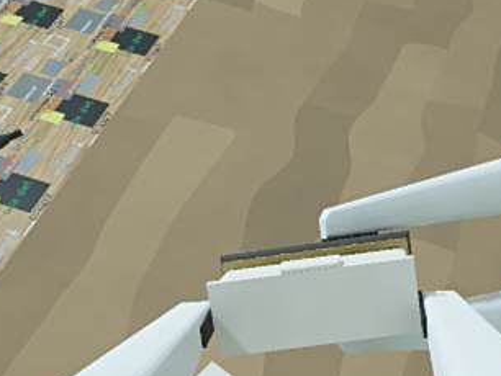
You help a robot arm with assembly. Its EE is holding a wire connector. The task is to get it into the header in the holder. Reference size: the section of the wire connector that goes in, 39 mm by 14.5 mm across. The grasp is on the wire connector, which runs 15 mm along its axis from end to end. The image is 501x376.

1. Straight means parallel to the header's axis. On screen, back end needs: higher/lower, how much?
Higher, 7°
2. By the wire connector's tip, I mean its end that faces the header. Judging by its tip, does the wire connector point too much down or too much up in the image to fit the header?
up
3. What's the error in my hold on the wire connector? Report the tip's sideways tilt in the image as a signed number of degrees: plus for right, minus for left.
2°
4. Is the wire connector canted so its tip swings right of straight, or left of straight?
Right
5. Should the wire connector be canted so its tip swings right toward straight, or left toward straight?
Left
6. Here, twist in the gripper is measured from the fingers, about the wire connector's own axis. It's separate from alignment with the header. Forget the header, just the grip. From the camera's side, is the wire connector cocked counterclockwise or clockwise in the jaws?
counterclockwise
